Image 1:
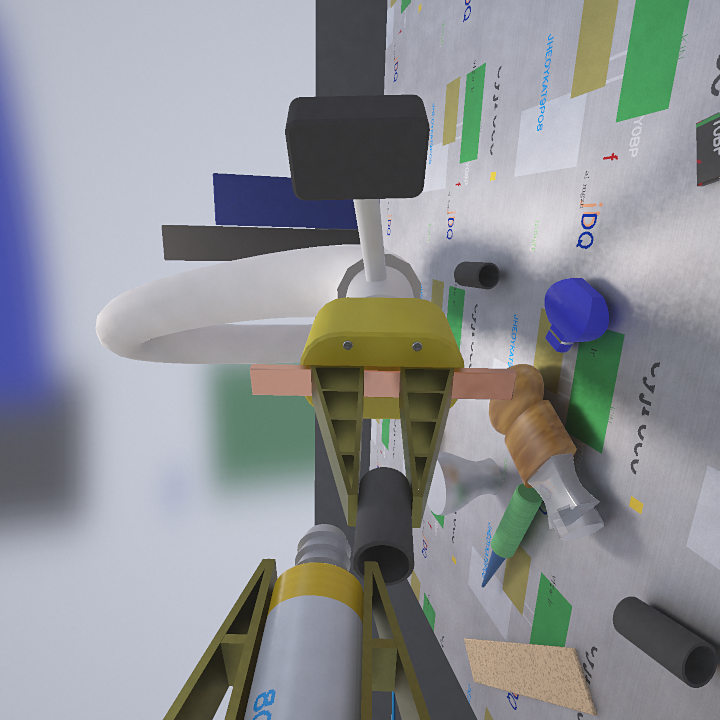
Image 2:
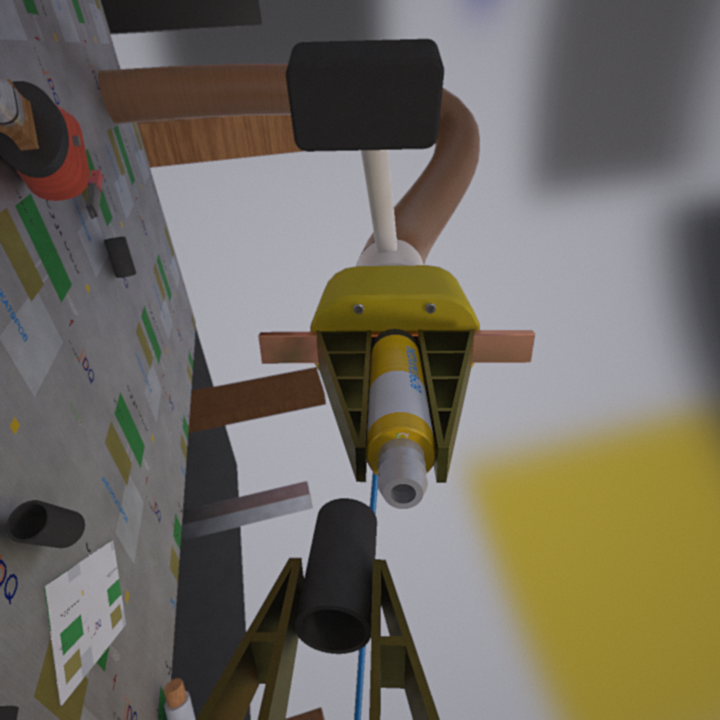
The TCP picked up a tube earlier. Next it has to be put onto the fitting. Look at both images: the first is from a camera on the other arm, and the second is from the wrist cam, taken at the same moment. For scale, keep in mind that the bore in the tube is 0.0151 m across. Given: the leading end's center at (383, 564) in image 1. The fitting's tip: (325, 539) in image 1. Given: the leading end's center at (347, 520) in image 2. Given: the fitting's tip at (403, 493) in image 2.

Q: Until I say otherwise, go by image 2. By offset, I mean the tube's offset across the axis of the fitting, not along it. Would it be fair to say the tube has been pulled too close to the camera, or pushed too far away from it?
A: pushed
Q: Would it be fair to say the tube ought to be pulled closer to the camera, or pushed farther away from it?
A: pulled
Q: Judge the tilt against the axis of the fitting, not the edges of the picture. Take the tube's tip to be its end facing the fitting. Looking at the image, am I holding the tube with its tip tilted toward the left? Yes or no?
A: No
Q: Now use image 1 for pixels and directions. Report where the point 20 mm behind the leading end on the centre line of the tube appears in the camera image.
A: (384, 514)
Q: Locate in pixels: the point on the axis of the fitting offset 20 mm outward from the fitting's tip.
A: (331, 490)
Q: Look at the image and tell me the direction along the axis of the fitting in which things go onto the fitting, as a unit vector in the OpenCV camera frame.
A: [-0.03, 0.43, -0.90]
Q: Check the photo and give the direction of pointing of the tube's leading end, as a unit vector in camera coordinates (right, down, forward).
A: [-0.06, 0.41, -0.91]
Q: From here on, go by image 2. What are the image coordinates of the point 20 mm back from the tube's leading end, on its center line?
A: (339, 579)
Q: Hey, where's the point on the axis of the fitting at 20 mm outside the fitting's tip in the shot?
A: (406, 550)
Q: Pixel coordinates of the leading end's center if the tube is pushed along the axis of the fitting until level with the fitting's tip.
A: (347, 519)
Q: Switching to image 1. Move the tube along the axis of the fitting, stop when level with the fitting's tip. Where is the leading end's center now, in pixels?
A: (383, 565)
